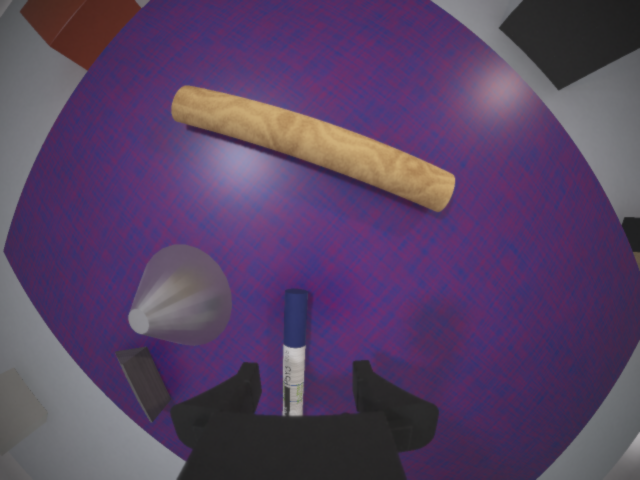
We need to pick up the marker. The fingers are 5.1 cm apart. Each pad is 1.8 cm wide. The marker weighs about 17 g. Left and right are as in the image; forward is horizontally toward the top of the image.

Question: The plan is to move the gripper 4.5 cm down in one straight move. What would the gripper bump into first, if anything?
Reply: Nothing
